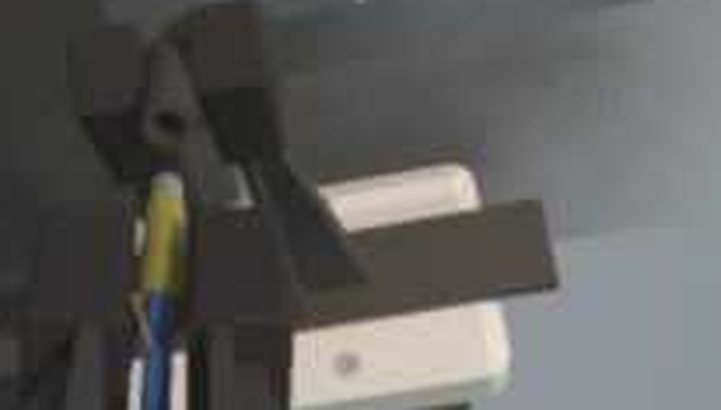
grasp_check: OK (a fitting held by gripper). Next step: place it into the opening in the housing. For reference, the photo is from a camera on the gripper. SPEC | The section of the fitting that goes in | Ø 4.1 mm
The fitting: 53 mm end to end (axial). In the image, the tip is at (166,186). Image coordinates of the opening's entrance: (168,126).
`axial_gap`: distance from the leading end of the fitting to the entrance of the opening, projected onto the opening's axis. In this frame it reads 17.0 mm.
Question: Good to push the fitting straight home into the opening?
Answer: Yes. It's lined up and straight, so push it straight in.

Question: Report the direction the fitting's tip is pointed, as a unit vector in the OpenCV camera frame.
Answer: [0.01, -0.55, 0.83]

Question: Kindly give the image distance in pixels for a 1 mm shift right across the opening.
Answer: 7.1

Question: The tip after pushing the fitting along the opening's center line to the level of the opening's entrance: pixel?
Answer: (169,125)

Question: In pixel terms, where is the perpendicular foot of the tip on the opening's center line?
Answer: (165,186)
